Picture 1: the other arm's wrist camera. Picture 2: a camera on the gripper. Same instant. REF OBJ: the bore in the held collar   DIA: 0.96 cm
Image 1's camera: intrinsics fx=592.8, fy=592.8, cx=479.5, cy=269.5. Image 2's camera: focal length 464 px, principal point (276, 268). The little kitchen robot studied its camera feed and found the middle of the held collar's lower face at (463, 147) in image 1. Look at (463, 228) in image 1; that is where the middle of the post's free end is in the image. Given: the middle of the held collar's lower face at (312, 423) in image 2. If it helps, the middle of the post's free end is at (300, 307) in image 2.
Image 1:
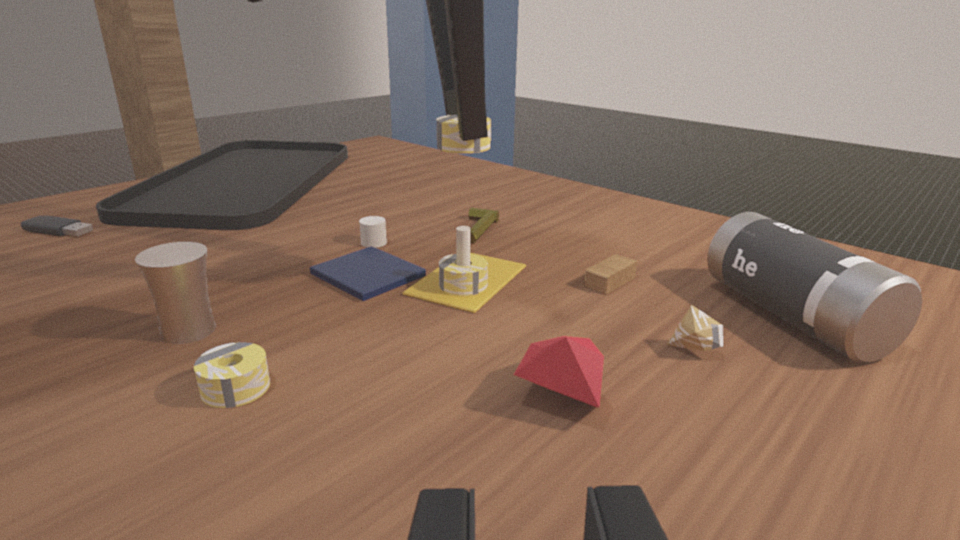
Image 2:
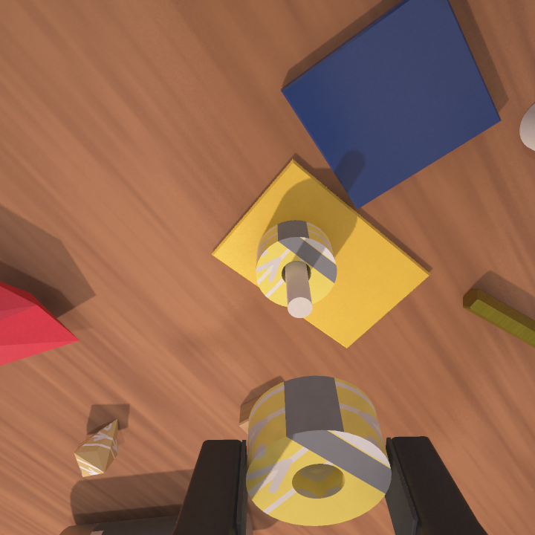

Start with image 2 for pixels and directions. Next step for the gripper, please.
It's lined up and straight, so guide it straight on.
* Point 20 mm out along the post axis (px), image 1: (463, 191)
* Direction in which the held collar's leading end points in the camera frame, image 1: [-0.01, 0.91, 0.41]
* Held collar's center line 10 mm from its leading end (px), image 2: (316, 464)
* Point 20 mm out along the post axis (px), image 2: (304, 352)
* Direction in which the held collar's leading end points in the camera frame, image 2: [-0.02, -0.48, 0.88]
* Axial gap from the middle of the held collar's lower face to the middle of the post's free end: 42.6 mm
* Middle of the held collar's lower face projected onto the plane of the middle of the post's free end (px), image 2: (299, 307)
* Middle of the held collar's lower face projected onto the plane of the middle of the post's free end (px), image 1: (463, 228)
